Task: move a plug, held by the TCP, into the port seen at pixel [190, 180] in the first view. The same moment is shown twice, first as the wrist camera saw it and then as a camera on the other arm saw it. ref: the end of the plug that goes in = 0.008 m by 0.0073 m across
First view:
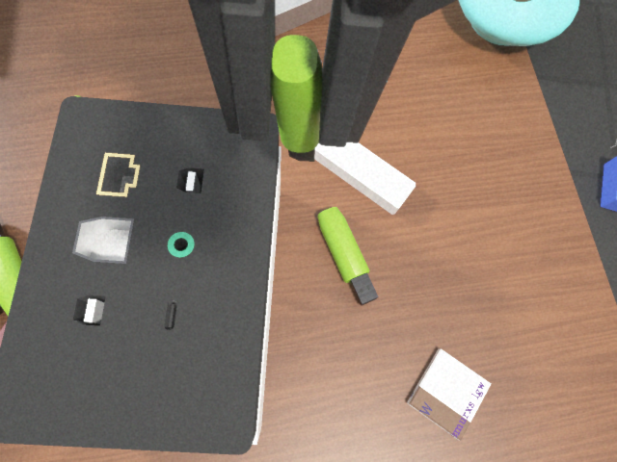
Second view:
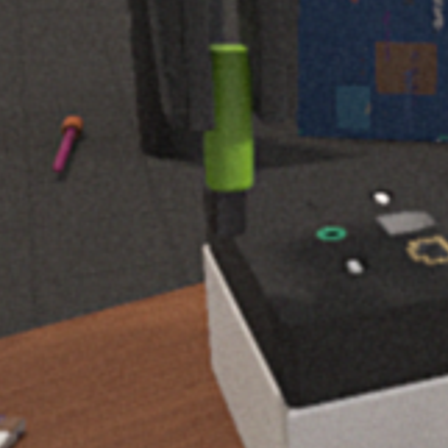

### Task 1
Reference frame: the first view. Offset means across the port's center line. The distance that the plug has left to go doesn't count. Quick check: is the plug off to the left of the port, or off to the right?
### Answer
It's off to the right.
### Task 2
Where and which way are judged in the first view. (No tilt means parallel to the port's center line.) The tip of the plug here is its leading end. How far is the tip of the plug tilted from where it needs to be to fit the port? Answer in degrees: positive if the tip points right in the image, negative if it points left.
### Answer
+6°
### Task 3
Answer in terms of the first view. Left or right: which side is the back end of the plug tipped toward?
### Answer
Left
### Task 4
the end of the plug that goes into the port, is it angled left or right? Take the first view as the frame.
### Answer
right
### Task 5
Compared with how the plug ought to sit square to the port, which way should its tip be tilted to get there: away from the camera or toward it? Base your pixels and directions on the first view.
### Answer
Toward it
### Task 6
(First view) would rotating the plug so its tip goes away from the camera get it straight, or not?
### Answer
no
